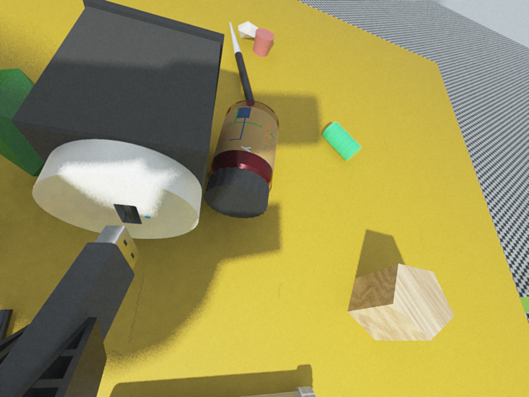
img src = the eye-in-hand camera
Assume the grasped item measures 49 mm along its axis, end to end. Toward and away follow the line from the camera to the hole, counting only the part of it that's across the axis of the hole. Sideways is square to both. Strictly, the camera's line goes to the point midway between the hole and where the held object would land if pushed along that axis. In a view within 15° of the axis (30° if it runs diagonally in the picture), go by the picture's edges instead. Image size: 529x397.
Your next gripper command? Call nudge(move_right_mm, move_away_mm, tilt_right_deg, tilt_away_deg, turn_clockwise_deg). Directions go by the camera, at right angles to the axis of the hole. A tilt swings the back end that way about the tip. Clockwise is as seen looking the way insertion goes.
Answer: nudge(-0.6, -2.3, 12, 15, 16)
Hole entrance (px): (128,214)
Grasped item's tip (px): (124,240)
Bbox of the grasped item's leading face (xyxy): [104, 224, 141, 254]
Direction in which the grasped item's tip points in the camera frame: [0.03, -0.66, 0.75]
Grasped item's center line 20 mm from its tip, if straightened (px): (108,300)
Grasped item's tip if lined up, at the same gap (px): (122,238)
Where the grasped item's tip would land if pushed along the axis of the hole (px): (130,217)
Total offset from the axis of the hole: 2 mm
